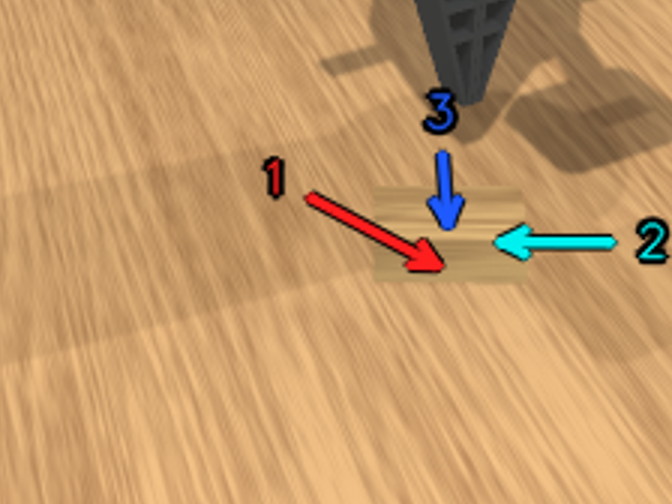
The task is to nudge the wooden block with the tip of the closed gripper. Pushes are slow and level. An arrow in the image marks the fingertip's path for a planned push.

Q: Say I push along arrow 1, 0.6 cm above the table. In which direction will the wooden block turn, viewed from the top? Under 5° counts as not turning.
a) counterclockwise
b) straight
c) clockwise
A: a
